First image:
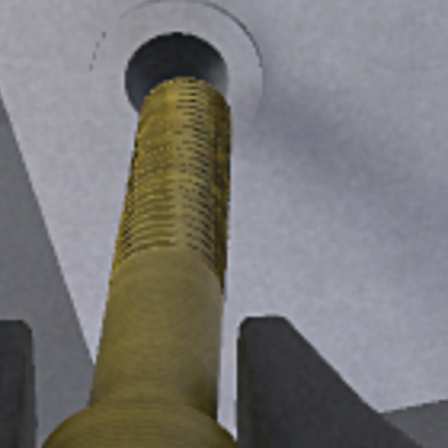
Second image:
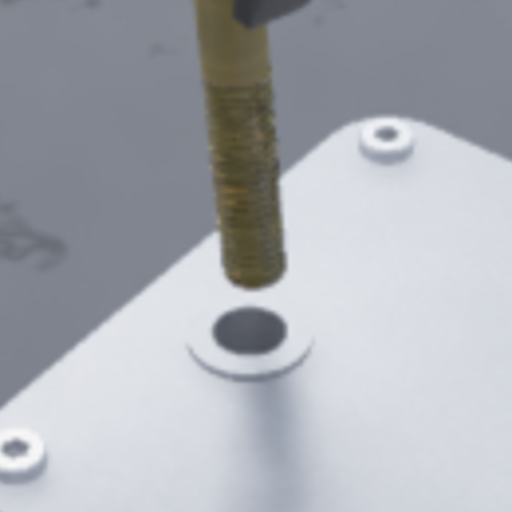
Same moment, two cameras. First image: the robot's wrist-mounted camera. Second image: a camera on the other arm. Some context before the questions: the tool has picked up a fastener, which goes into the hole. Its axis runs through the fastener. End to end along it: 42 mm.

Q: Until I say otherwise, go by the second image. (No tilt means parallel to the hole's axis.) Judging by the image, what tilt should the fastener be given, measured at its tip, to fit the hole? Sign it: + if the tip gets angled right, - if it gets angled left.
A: -3°
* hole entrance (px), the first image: (177, 81)
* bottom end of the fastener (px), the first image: (186, 118)
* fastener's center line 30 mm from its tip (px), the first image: (154, 397)
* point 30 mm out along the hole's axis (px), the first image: (172, 299)
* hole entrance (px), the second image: (249, 331)
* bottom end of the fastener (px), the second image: (255, 271)
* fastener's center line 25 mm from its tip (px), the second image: (232, 34)
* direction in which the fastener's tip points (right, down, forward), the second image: [0.06, 0.69, 0.73]
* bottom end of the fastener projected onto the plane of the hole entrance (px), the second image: (256, 333)
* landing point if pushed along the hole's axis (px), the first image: (186, 78)
